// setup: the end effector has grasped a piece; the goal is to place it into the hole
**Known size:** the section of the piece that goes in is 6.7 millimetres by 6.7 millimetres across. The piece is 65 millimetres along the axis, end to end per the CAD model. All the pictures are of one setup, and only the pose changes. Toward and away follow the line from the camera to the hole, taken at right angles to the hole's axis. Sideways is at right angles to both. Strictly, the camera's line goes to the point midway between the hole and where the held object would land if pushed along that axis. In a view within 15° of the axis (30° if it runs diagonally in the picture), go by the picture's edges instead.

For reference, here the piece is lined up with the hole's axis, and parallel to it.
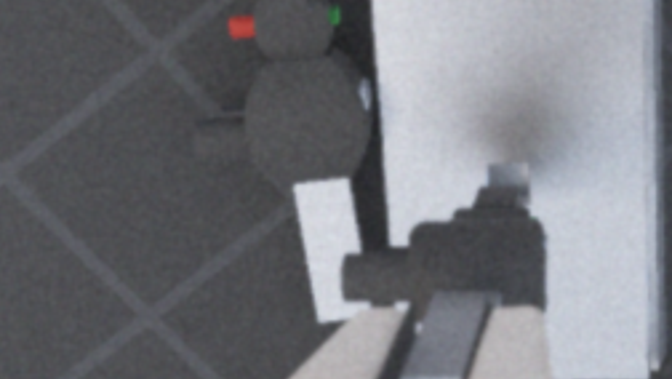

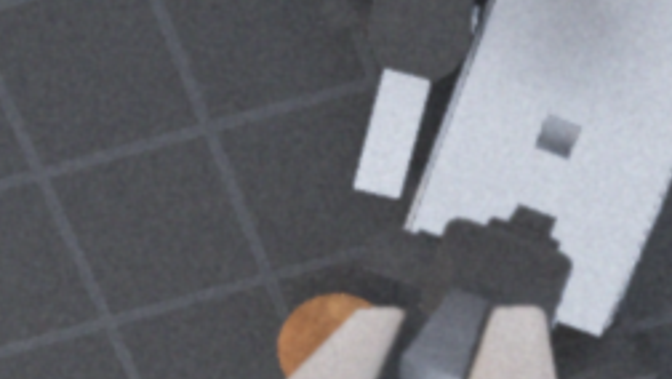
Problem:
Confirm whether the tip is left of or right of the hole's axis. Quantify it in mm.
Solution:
0.1 mm right
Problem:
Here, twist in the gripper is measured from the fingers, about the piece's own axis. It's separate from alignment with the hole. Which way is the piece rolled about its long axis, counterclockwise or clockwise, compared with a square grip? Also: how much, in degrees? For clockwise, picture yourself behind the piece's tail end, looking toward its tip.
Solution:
20 degrees clockwise
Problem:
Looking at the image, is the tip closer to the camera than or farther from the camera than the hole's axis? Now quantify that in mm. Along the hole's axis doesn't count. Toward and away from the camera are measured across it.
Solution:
0.0 mm
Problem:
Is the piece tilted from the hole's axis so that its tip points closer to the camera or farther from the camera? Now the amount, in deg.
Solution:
3 degrees farther
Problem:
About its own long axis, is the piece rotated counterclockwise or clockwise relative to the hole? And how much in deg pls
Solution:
2 degrees counterclockwise

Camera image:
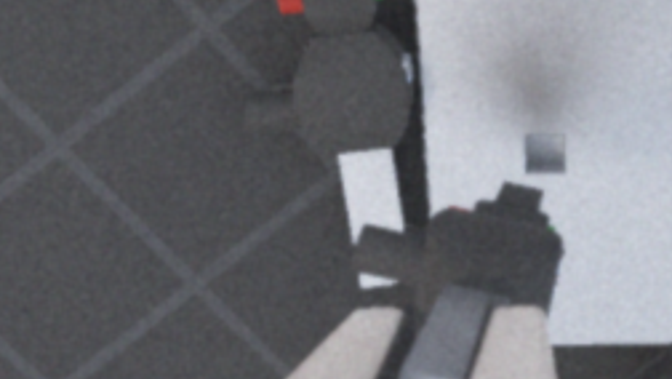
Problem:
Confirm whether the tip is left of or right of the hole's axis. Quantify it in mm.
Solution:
1.7 mm left
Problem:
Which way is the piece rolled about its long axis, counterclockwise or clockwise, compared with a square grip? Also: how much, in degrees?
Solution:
13 degrees clockwise
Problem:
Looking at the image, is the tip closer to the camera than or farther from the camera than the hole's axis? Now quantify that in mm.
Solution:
1.8 mm farther
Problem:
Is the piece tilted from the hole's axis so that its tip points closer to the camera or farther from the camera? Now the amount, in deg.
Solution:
1 degree closer
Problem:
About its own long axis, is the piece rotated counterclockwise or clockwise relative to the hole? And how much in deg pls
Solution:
13 degrees clockwise

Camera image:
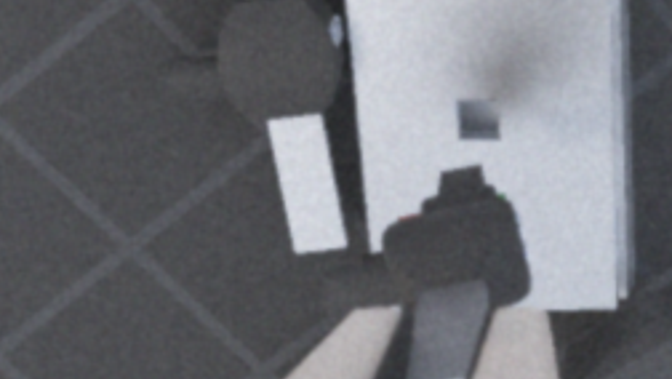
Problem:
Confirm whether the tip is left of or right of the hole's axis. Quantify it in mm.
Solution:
1.7 mm right
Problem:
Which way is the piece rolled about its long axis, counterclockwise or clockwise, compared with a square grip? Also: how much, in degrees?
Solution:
10 degrees counterclockwise
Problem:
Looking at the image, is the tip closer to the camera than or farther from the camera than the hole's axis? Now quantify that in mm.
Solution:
3.7 mm farther
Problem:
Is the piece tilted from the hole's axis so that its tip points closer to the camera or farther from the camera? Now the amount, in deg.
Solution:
2 degrees farther
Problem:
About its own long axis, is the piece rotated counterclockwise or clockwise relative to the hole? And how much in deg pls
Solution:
10 degrees counterclockwise

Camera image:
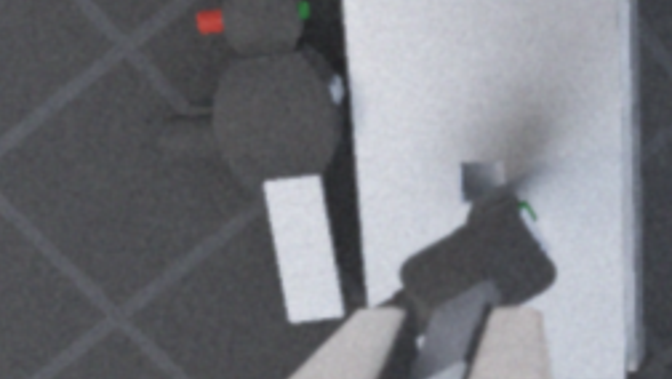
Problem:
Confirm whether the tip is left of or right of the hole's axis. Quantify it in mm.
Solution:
4.4 mm right
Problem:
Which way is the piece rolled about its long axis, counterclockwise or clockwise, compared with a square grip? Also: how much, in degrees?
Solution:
30 degrees counterclockwise
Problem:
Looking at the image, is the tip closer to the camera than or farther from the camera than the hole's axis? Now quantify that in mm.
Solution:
0.4 mm farther
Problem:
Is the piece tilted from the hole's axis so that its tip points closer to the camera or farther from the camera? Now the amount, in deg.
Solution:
0 degrees
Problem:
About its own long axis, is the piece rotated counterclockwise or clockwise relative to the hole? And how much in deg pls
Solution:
30 degrees counterclockwise

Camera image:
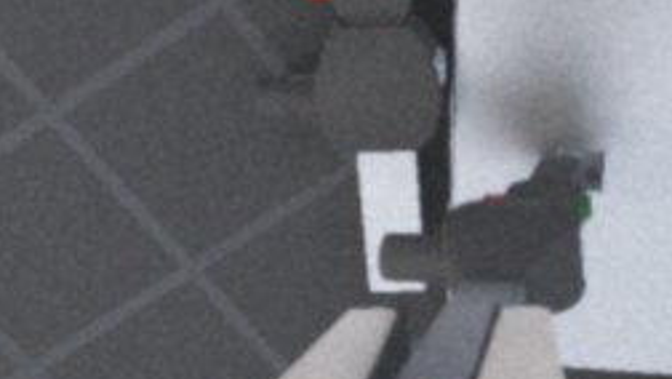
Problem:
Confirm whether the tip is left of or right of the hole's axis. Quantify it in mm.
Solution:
2.2 mm left
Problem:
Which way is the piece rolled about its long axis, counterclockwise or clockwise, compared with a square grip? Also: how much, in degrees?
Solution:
2 degrees counterclockwise
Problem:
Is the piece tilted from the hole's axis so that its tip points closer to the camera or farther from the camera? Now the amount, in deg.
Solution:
3 degrees closer
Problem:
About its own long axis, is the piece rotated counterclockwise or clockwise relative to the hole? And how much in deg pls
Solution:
7 degrees counterclockwise
